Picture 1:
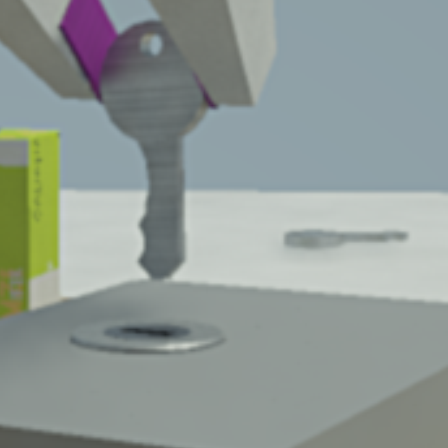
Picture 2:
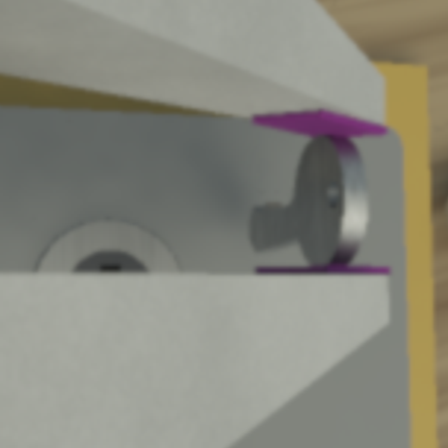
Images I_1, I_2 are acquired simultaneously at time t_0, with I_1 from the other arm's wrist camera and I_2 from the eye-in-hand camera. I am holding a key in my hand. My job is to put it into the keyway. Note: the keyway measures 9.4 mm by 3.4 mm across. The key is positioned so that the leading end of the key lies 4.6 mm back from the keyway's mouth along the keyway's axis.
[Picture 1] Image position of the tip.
[161, 278]
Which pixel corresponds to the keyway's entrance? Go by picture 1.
[147, 332]
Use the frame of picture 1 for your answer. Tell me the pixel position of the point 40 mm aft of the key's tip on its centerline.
[155, 43]
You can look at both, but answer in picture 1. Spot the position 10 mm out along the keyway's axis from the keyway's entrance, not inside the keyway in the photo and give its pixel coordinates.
[147, 271]
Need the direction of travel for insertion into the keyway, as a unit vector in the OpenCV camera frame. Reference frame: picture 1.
[0.02, 0.94, 0.33]
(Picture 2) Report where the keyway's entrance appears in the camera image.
[110, 291]
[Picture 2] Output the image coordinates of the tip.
[255, 231]
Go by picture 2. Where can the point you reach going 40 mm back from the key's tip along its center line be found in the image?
[345, 194]
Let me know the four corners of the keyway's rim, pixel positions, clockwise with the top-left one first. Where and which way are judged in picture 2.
[100, 264], [120, 264], [121, 318], [101, 319]
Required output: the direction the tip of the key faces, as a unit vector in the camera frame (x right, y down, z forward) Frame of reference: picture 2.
[-0.51, 0.11, 0.85]
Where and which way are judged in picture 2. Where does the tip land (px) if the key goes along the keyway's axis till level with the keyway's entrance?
[248, 233]
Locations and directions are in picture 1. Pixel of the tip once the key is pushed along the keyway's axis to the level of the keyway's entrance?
[160, 304]
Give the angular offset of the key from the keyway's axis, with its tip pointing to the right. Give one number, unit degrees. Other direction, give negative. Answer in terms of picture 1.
2
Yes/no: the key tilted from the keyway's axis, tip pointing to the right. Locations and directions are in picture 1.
Yes
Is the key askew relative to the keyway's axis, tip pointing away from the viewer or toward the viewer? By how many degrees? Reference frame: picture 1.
Toward, 5 degrees
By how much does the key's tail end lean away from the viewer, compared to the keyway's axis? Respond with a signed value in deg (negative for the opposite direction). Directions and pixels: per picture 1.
5
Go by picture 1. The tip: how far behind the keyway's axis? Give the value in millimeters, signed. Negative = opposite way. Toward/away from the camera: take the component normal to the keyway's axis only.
26
